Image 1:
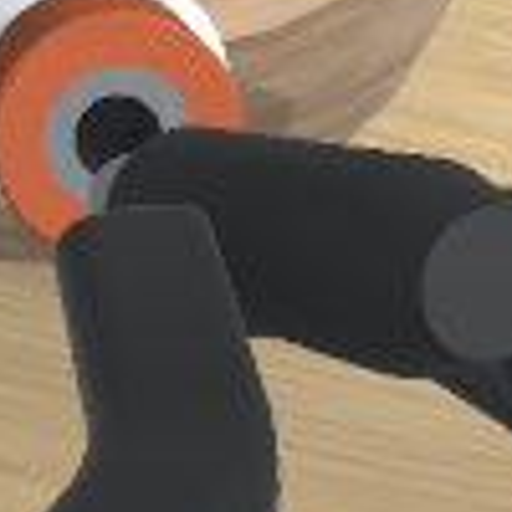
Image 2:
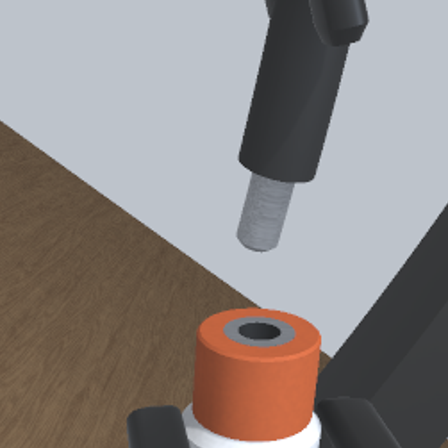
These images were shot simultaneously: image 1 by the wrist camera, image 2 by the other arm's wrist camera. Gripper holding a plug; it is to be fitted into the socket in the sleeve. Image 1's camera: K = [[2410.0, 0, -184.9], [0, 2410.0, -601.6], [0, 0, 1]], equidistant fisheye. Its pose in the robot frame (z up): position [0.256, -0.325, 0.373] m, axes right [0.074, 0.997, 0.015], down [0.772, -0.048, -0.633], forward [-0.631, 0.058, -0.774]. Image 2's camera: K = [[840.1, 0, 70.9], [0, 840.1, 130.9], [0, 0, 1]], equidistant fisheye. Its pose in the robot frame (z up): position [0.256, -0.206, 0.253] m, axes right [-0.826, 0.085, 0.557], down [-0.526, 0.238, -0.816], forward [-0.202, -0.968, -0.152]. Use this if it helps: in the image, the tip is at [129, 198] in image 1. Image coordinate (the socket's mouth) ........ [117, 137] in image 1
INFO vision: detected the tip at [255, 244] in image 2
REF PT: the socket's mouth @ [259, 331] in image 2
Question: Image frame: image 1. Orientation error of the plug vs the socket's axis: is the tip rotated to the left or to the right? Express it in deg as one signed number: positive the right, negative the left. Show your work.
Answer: Tip at [129, 198]
30 mm back along its center line: [322, 245]
If it were straight, that would be at [212, 343]
The difference has a component of 110.5 px to the right
At about 20.86 px/mm, that's 110.5 / 20.86 = 5.3 mm
Its tail end leans asin(5.3 / 30) = 10° that way, so its tip points to the left
Answer: -10
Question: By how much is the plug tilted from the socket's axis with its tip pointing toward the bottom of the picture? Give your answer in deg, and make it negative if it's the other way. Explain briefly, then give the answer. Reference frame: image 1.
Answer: Tip at [129, 198]
30 mm back along its center line: [322, 245]
If it were straight, that would be at [212, 343]
The difference has a component of 88.6 px toward the top of the picture
At about 20.07 px/mm, that's 88.6 / 20.07 = 4.4 mm
Its tail end leans asin(4.4 / 30) = 8° that way, so its tip points toward the bottom of the picture
Answer: 8
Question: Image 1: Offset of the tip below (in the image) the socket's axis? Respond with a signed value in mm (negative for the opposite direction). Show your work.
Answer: Tip at [129, 198], socket at [117, 137]
Gap along the axis ≈ 11.8 mm
Pushed straight in, it lands at [104, 155]
Its miss has a component of 17.6 px toward the bottom of the picture
Scale that way ≈ 15.13 px/mm
Offset = 17.6 / 15.13 = 1.2 mm
Answer: 1.2
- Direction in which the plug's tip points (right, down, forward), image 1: [-0.18, 0.24, 0.95]
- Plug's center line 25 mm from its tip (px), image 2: [304, 56]
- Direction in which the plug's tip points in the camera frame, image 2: [-0.15, 0.92, 0.35]
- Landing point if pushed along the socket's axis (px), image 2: [249, 329]
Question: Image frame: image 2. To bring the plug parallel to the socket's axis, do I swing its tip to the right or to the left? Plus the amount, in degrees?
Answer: Right, 11 degrees
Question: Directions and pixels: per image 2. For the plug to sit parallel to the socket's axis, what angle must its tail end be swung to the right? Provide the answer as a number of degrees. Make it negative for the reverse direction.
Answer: -11
